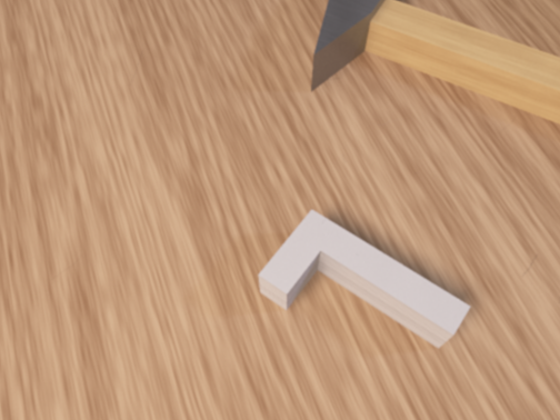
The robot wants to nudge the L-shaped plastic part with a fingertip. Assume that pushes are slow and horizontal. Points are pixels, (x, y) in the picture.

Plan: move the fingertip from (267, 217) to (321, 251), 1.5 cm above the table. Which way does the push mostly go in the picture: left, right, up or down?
right

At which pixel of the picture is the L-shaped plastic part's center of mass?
(353, 276)

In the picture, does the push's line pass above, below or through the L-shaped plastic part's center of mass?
Through it

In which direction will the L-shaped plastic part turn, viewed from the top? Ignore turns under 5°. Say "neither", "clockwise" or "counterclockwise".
neither
